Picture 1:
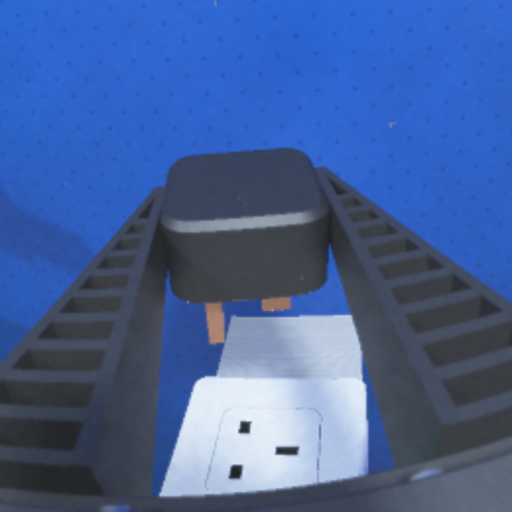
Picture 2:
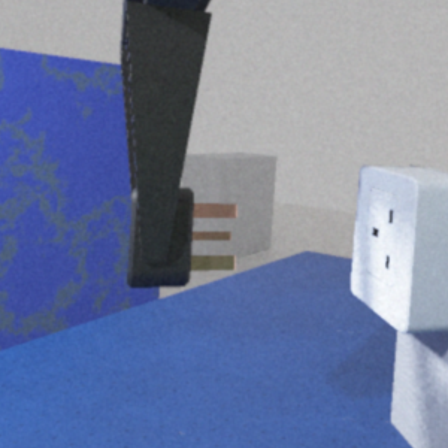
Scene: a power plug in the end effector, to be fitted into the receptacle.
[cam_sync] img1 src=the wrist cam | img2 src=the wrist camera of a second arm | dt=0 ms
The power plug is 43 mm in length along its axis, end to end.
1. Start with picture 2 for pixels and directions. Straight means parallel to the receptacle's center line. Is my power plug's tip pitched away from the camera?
No.

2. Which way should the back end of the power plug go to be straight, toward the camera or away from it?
Toward the camera, by 2°.
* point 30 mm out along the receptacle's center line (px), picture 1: (260, 401)
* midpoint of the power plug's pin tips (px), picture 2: (232, 236)
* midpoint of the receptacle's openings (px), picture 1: (266, 450)
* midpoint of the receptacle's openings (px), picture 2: (381, 235)
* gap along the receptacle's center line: 73.0 mm
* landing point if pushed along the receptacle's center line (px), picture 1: (266, 450)
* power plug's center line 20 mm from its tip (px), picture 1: (246, 254)
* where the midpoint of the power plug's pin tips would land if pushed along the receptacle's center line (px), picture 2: (381, 235)
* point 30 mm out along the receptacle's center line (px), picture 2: (323, 235)

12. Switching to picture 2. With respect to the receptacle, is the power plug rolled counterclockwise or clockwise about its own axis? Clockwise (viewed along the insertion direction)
counterclockwise
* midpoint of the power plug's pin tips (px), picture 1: (250, 309)
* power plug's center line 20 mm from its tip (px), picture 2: (186, 236)

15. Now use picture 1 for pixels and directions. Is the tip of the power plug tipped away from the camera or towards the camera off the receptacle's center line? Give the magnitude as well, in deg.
0°
